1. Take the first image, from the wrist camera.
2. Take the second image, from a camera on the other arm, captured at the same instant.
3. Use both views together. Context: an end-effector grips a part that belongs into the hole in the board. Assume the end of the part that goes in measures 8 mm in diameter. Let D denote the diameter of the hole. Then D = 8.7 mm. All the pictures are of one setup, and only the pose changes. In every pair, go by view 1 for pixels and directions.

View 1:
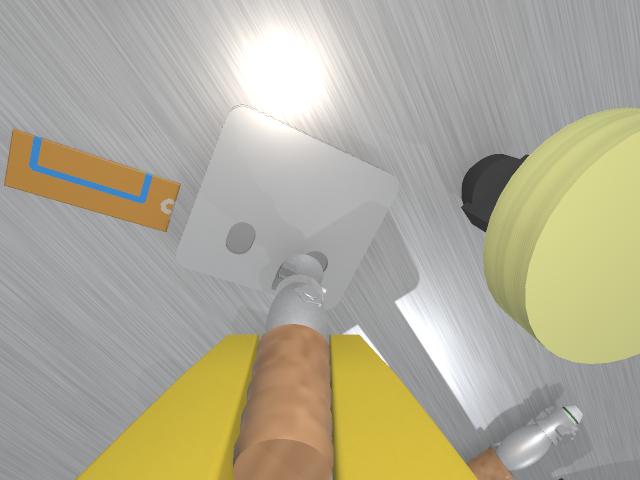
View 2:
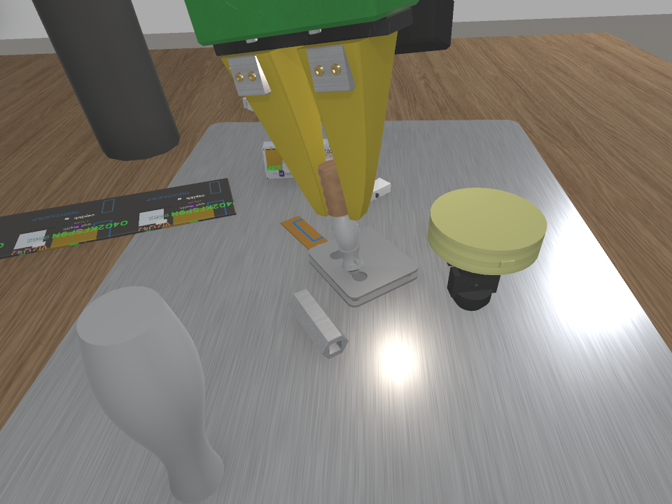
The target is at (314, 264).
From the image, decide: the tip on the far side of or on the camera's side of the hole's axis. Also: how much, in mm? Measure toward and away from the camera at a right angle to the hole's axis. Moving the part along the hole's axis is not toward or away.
camera's side, 1.5 mm
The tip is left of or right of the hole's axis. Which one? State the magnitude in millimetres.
left, 3.5 mm
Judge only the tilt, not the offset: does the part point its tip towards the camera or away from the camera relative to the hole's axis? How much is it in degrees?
away, 4 degrees
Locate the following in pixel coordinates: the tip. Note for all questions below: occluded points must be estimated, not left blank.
(302, 264)
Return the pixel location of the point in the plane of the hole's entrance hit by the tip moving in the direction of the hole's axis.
(301, 263)

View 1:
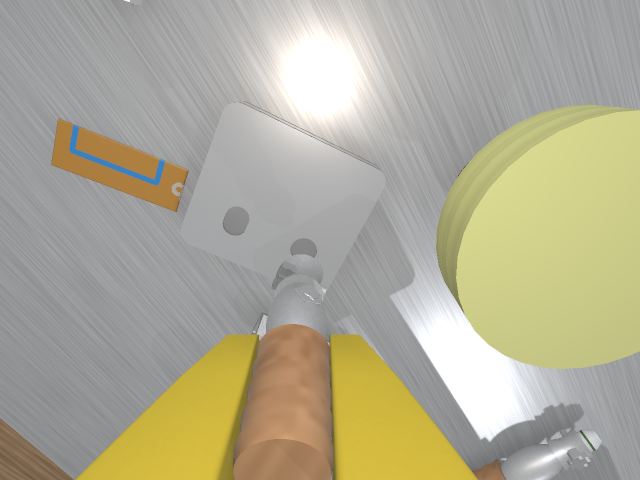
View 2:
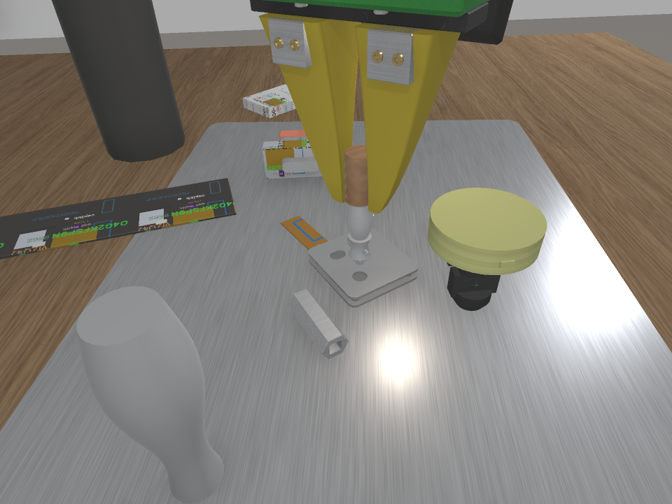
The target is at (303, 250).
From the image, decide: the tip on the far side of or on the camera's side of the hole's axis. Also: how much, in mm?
0.0 mm
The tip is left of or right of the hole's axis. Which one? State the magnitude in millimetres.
0.0 mm
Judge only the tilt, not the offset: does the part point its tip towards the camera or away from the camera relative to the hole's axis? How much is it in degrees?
0 degrees
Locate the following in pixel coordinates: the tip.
(302, 264)
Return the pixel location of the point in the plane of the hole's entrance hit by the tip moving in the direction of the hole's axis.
(303, 250)

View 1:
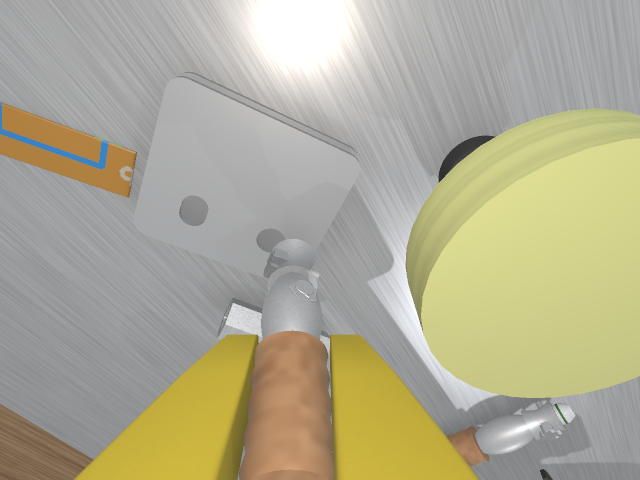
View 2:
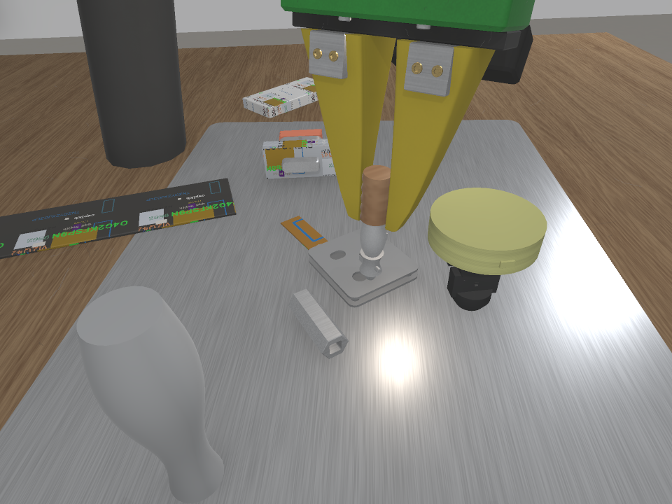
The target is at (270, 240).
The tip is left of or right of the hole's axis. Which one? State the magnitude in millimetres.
right, 6.8 mm
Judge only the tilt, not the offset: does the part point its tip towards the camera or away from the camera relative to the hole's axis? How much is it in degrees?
away, 1 degree
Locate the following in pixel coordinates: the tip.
(293, 245)
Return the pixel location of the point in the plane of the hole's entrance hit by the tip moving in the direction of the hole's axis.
(293, 241)

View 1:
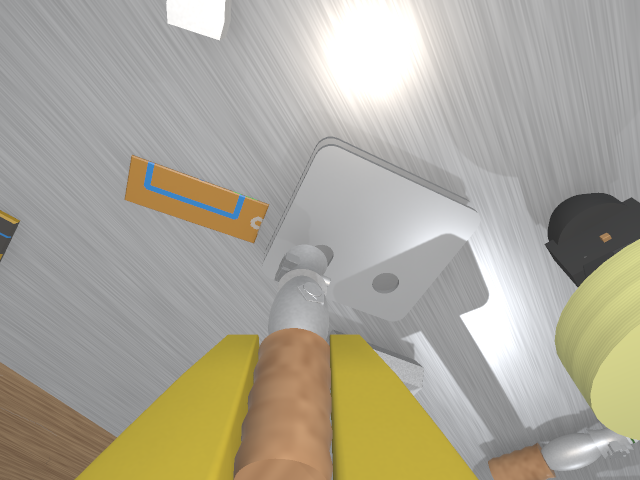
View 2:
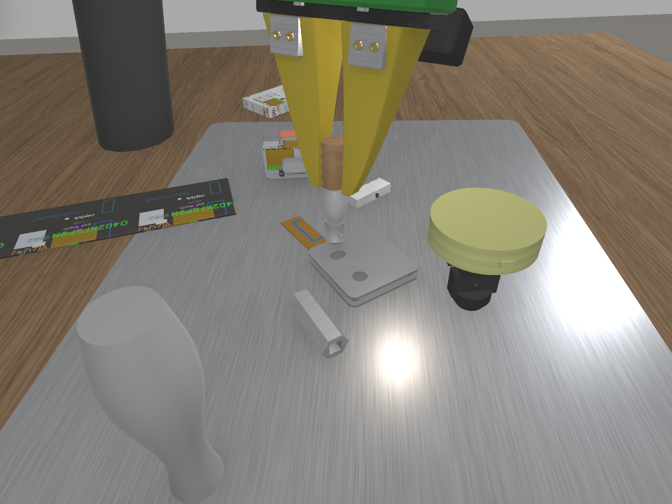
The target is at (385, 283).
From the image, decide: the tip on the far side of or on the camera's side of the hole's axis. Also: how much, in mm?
camera's side, 16.9 mm
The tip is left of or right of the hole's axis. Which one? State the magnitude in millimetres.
left, 23.7 mm
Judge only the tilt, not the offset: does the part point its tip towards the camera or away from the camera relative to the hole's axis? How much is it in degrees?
away, 4 degrees
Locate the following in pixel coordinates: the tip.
(306, 253)
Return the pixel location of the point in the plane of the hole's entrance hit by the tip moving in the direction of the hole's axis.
(306, 247)

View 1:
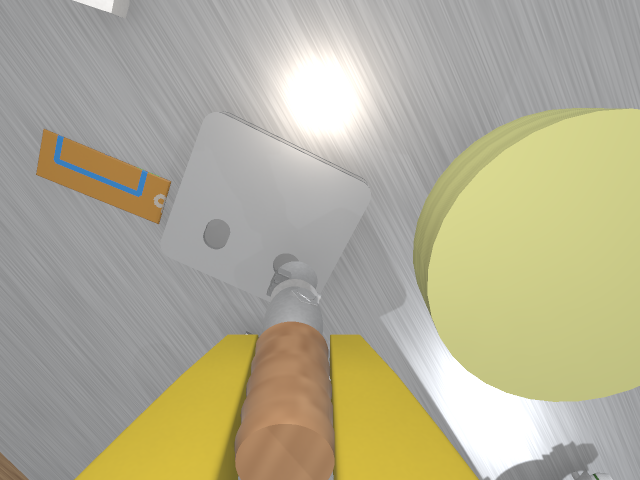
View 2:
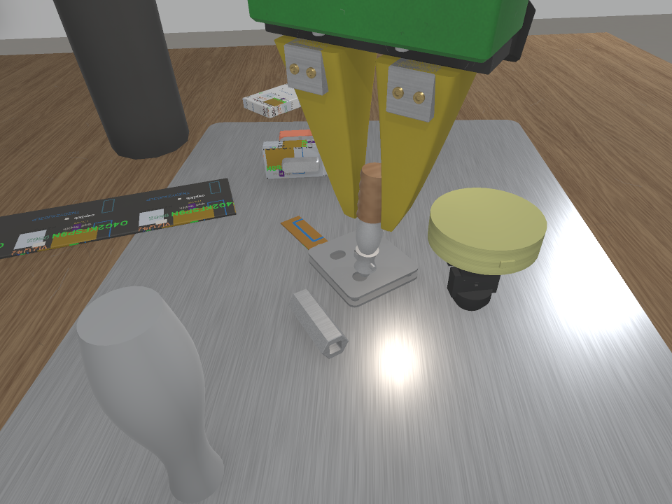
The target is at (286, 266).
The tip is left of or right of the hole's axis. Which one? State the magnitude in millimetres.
right, 3.5 mm
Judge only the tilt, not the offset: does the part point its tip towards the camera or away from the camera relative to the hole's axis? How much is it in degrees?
away, 2 degrees
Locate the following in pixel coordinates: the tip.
(296, 273)
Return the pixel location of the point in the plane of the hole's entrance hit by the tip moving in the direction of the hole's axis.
(297, 268)

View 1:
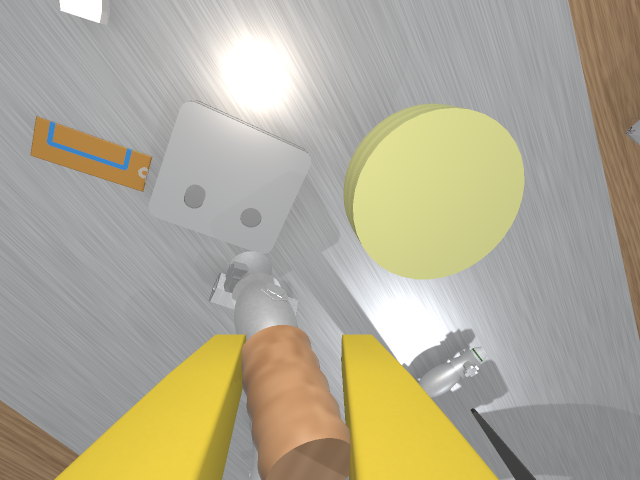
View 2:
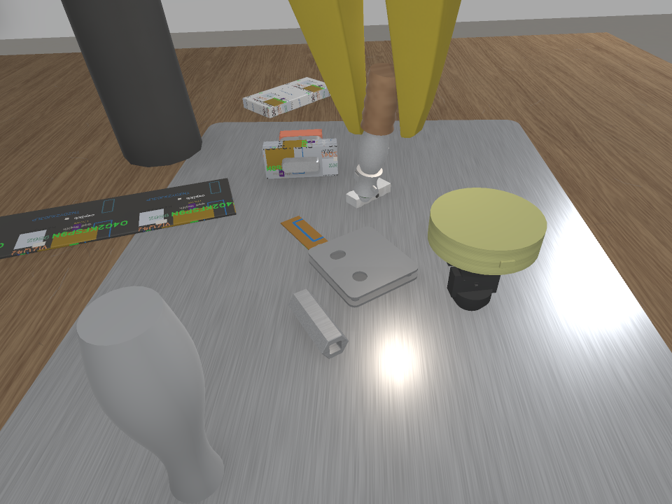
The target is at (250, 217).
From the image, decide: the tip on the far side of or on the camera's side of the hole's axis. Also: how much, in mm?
camera's side, 4.8 mm
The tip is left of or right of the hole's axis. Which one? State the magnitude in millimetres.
left, 0.6 mm
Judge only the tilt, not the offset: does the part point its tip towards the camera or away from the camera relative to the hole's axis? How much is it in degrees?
towards, 1 degree
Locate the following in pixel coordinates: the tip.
(246, 261)
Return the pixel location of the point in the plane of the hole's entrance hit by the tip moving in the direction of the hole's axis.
(250, 207)
